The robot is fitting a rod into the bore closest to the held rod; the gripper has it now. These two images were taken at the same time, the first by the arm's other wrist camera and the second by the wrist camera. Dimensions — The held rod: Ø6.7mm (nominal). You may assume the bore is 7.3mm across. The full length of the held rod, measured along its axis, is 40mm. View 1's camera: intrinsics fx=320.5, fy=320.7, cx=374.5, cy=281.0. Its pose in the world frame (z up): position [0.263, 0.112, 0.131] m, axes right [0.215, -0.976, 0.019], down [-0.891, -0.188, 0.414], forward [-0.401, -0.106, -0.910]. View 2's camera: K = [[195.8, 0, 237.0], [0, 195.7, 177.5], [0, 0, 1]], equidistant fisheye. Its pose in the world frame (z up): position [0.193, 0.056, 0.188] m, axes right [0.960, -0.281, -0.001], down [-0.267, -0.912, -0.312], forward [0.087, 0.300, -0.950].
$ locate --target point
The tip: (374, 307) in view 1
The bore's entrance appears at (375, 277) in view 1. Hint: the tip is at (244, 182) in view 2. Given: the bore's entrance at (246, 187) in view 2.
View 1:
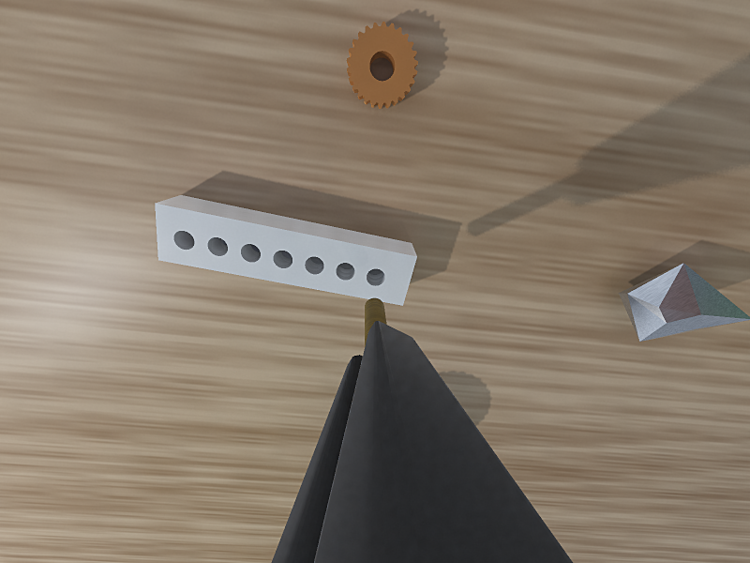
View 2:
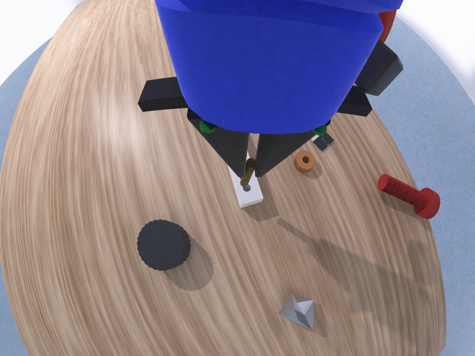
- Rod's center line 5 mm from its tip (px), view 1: (374, 313)
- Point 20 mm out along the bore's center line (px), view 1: (376, 301)
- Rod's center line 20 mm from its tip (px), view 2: (247, 174)
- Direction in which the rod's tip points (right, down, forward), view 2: [-0.09, 0.34, 0.94]
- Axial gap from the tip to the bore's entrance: 18 mm
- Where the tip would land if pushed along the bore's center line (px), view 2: (243, 188)
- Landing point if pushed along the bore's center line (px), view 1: (373, 284)
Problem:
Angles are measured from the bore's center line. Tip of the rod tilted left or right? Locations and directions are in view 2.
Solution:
Left
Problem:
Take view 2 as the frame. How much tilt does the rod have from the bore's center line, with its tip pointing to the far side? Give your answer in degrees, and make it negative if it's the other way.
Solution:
-3
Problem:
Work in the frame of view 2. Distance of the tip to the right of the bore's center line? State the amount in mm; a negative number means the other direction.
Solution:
-3
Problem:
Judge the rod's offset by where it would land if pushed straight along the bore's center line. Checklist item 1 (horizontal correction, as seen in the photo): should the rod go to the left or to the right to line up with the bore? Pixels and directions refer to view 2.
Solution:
Right
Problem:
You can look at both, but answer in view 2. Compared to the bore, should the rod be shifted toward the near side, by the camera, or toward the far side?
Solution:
Toward the far side, 1 mm.
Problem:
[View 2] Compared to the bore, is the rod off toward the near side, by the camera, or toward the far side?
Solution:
Toward the near side, 1 mm.
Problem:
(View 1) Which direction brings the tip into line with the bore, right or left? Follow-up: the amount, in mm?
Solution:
1 mm right
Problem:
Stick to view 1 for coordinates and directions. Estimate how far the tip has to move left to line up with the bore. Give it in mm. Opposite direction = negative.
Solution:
-1
